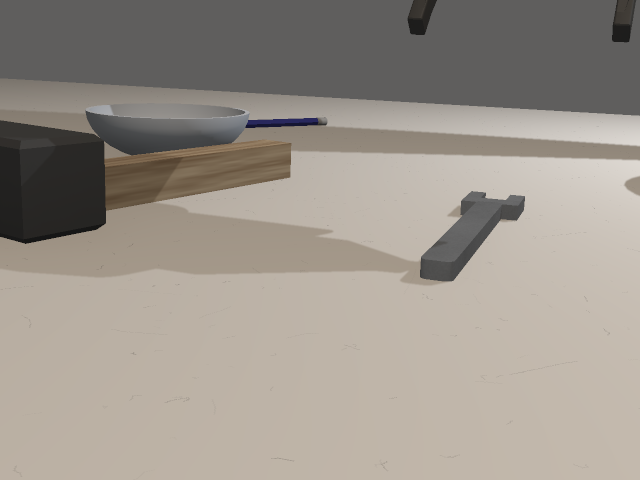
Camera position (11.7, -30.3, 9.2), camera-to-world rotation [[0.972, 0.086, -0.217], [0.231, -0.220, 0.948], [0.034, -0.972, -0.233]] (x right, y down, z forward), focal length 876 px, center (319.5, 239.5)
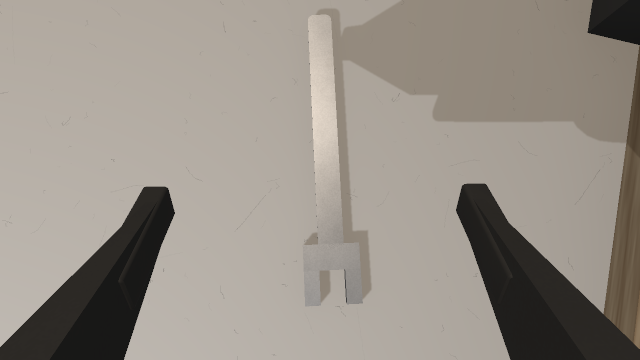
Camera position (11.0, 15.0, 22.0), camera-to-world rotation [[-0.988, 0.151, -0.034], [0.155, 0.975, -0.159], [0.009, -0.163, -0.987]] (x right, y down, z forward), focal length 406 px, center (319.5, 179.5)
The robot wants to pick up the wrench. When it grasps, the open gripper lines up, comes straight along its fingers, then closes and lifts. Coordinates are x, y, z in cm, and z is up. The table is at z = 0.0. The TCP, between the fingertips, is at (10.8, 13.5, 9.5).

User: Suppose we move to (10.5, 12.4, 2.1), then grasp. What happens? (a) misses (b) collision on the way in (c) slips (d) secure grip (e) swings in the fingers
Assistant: a

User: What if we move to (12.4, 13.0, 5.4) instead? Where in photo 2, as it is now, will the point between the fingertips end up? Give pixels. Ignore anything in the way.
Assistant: (274, 204)

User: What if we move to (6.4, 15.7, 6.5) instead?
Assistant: (439, 246)

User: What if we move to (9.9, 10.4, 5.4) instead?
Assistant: (324, 134)

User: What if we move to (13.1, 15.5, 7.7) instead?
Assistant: (257, 271)

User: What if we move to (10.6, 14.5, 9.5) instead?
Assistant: (325, 229)

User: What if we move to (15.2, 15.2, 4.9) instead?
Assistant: (214, 267)

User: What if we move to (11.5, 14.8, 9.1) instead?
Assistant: (300, 244)
